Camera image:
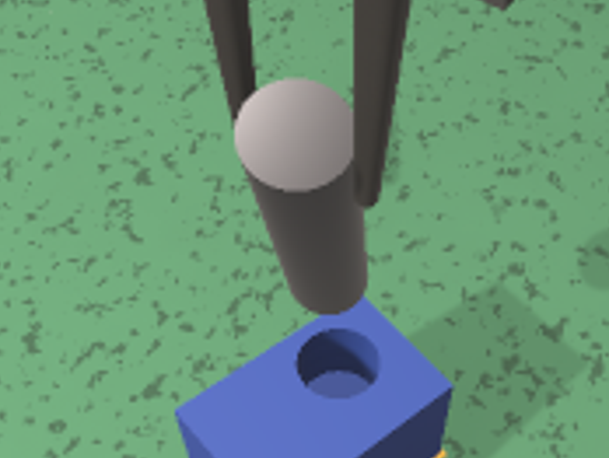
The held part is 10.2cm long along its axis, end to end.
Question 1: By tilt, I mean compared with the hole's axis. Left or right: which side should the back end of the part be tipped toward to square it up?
Right
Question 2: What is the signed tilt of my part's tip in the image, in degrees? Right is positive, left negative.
3°
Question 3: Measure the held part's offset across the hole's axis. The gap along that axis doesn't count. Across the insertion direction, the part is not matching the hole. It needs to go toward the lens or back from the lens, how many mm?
Toward the lens, 4 mm.
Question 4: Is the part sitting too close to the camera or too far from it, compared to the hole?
Too far
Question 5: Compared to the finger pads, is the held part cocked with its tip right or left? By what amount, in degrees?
Left, 9°
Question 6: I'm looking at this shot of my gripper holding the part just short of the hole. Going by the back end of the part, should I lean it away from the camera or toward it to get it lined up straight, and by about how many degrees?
Away from the camera, 20°
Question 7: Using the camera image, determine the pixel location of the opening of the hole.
x=338, y=362
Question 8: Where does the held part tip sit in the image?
x=328, y=276
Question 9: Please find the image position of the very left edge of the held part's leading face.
x=287, y=277
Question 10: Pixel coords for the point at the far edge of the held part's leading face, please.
x=326, y=238
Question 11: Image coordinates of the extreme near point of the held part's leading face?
x=329, y=315
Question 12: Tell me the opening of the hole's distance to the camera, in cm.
32.8 cm
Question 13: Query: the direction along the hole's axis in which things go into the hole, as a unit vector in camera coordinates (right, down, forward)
[-0.13, 0.54, 0.83]
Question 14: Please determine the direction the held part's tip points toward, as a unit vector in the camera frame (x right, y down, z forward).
[-0.10, 0.22, 0.97]
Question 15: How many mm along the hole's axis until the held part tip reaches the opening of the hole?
45 mm
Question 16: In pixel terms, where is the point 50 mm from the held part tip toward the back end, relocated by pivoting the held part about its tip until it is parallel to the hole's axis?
x=325, y=165
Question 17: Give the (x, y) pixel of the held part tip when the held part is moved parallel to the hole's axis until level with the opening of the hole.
x=329, y=352
